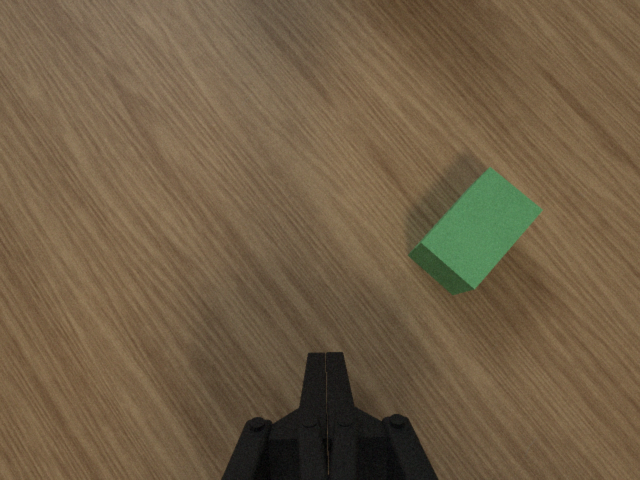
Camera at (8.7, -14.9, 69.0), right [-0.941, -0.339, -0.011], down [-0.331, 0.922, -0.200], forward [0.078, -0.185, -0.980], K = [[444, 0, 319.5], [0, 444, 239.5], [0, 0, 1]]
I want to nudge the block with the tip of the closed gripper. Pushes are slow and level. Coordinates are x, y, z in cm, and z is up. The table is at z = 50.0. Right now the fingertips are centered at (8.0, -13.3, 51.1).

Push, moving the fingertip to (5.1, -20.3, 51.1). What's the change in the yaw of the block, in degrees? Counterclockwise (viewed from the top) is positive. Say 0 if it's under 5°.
-28

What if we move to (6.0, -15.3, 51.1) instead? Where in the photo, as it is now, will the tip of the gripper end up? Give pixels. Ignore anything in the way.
(392, 342)

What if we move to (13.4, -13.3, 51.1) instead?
(198, 327)

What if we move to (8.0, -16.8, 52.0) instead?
(357, 287)
